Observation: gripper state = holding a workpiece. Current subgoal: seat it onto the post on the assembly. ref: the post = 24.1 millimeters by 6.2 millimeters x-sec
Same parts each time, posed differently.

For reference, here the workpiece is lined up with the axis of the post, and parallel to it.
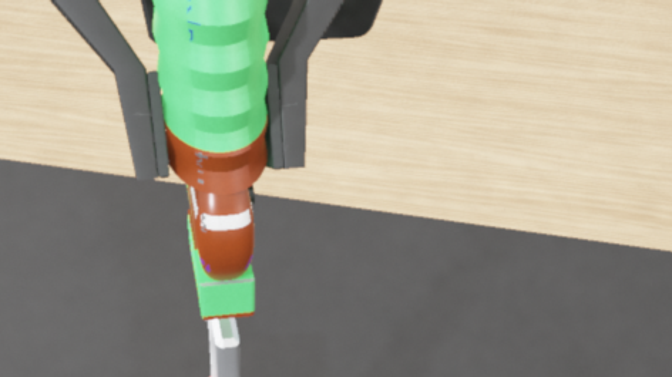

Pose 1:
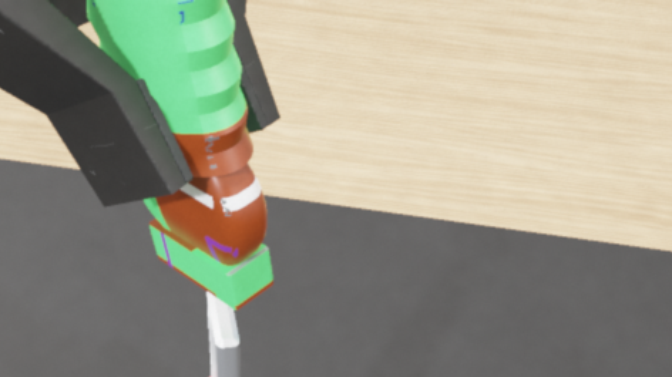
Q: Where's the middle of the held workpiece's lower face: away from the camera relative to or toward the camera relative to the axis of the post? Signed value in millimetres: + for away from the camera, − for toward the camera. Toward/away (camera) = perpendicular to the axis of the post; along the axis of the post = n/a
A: -2.3
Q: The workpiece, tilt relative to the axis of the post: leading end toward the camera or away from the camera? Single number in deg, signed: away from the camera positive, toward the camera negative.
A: 1
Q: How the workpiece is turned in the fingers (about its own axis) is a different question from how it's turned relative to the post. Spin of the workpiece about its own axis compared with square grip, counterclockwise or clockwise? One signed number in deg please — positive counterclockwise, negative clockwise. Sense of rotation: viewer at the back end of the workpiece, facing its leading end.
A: -11
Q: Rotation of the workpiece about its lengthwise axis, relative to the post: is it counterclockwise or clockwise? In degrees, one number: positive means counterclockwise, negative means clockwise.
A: 34
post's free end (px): [222, 311]
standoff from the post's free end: 15.8 mm

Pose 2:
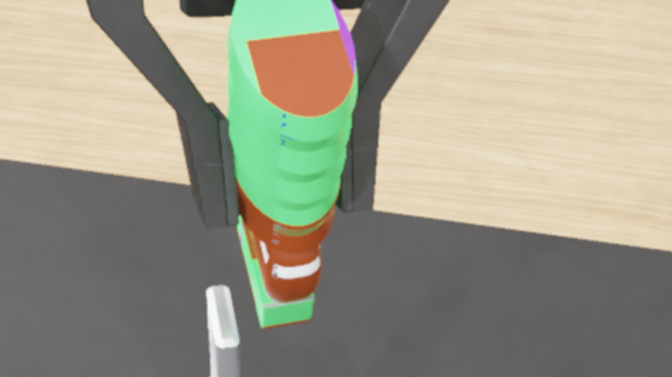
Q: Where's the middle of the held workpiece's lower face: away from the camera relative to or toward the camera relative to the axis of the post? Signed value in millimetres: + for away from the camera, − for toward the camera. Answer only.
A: 1.9
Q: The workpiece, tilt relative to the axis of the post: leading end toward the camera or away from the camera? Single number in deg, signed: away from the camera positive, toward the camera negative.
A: 19
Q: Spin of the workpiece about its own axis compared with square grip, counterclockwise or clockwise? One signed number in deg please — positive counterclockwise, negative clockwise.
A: 2
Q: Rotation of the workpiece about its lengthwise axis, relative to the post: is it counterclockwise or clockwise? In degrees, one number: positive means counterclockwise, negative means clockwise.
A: 4
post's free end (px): [222, 311]
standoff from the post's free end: 11.2 mm

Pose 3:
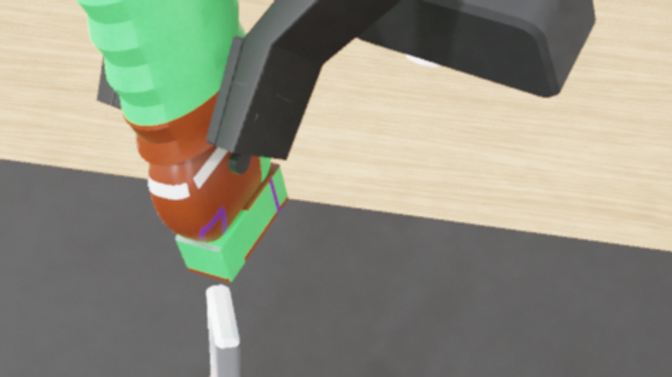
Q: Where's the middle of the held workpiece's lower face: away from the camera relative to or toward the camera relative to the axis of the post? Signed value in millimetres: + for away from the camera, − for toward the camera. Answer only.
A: 5.7
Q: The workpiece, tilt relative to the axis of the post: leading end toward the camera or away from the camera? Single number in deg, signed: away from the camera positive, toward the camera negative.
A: 7
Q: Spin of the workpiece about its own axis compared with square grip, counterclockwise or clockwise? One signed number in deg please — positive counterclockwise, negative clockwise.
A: 4
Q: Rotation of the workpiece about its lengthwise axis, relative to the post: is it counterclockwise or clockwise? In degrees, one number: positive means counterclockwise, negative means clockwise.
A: -39
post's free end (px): [222, 311]
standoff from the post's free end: 20.9 mm

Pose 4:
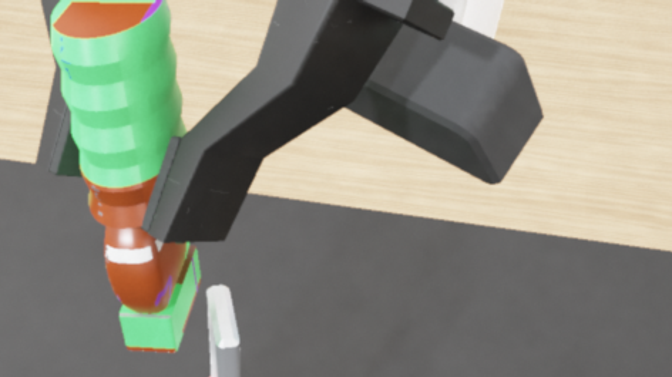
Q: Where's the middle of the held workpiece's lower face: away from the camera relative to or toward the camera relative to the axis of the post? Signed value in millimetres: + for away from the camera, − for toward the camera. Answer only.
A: -1.1
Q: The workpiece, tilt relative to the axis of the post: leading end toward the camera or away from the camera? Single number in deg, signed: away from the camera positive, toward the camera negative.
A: -4
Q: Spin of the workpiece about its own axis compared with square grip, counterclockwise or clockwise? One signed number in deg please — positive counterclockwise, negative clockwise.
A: 31
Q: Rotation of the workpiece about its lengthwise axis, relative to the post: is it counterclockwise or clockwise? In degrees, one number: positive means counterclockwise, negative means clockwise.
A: -18
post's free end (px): [222, 311]
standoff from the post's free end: 1.4 mm

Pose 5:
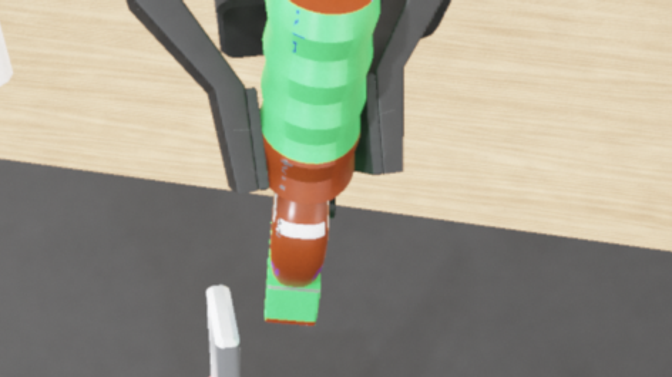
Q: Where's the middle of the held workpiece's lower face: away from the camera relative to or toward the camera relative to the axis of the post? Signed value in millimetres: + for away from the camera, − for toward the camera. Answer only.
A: 1.8
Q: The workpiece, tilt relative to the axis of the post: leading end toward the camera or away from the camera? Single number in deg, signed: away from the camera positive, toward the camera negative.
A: 0
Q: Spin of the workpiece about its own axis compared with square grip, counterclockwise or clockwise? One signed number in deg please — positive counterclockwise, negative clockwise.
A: -13
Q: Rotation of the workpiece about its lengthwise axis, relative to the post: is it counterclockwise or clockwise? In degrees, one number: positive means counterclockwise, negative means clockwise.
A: -12
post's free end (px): [222, 311]
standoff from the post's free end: 7.8 mm
